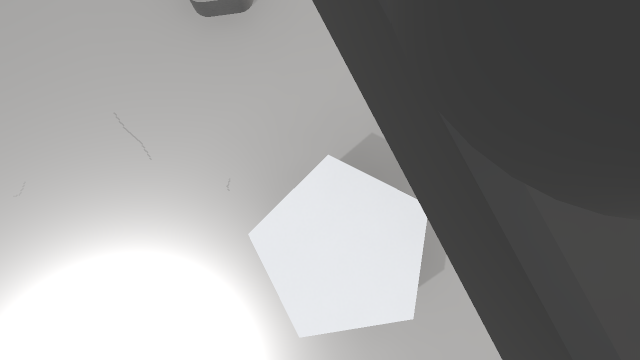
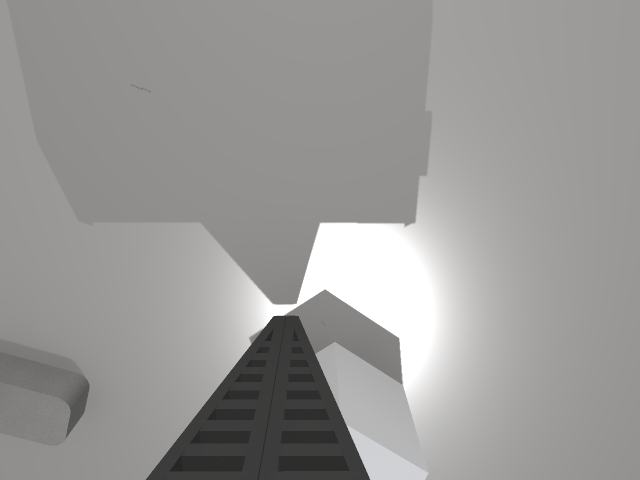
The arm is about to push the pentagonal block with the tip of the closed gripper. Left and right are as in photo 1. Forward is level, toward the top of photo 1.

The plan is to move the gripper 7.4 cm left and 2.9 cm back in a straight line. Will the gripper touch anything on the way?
Yes.
